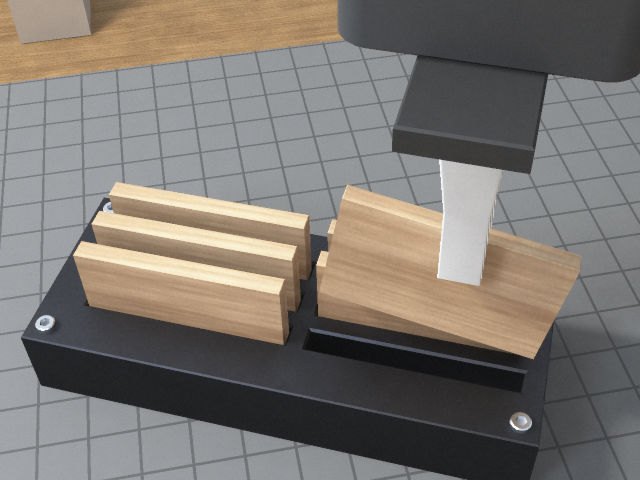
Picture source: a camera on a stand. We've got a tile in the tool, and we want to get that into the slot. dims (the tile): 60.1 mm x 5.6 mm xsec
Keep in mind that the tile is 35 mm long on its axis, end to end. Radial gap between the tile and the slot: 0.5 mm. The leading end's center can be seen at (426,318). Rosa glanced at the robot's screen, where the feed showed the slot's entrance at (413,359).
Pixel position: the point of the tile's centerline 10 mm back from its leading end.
(436,294)

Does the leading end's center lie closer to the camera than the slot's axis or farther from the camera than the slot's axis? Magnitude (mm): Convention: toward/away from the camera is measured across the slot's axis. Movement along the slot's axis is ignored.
5.3 mm farther

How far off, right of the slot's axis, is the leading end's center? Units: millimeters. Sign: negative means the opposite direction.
2.6

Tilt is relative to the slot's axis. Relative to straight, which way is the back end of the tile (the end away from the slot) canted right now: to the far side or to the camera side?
Far side

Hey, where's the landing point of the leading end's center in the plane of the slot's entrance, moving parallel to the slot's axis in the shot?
(424,345)

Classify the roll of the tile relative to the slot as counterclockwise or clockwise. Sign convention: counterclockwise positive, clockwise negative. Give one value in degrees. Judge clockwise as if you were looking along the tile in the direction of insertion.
0

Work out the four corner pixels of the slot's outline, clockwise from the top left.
(310,330), (525,372), (522,391), (304,347)

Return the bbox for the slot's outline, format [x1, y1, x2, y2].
[304, 330, 525, 391]

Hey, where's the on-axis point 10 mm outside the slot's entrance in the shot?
(415,338)

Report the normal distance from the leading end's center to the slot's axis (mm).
5.8
